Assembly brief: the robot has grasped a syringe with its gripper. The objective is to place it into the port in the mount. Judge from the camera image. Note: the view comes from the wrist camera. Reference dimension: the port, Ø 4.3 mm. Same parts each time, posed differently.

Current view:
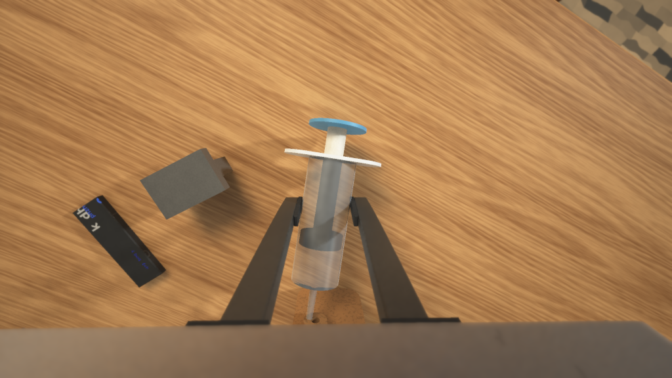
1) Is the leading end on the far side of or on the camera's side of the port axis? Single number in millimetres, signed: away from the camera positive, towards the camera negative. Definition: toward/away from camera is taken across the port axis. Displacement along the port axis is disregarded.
0.2
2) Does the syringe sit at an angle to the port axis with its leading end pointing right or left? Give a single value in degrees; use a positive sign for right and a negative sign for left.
-5.0

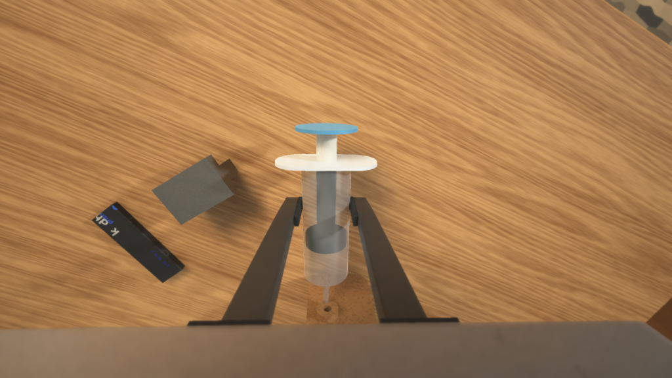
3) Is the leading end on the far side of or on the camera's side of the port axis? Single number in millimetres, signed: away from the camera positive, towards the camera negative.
5.4
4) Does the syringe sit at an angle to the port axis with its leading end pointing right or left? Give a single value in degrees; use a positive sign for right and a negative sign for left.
0.0

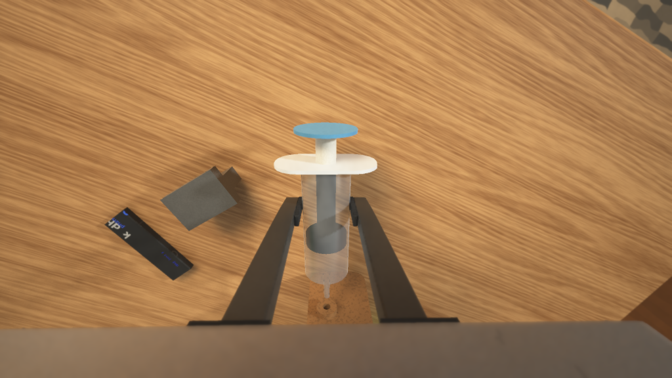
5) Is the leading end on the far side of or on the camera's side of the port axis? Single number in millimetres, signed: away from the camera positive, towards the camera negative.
-0.1
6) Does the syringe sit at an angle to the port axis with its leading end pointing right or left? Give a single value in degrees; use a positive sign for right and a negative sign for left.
0.0

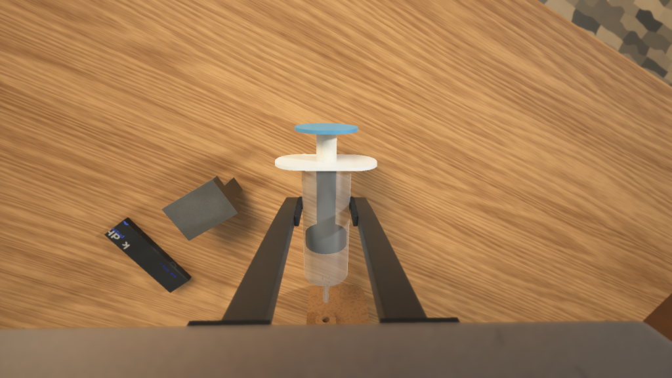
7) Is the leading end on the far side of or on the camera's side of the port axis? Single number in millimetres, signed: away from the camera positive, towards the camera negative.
0.0
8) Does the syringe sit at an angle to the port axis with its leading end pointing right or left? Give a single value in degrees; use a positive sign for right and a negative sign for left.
0.0

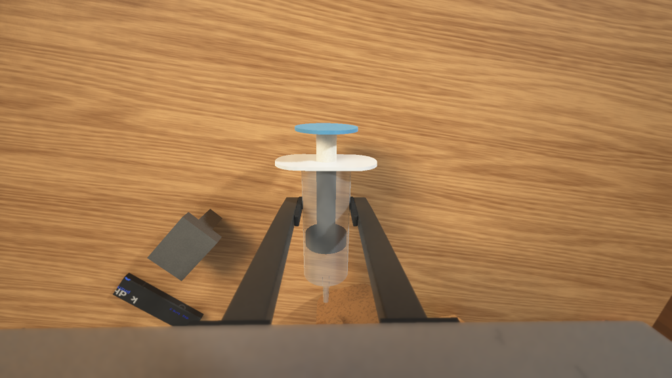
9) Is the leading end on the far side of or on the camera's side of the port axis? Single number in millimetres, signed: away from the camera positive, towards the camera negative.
5.9
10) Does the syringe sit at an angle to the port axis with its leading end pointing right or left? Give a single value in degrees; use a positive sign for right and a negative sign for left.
-15.8

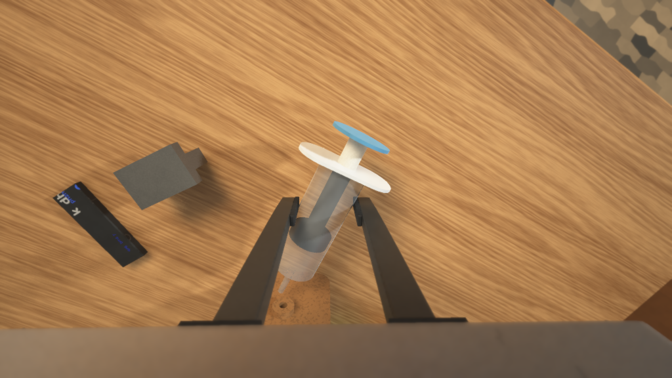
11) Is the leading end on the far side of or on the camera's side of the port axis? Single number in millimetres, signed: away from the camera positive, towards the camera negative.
5.5
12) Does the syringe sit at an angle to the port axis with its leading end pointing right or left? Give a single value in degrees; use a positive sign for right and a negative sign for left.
-20.0
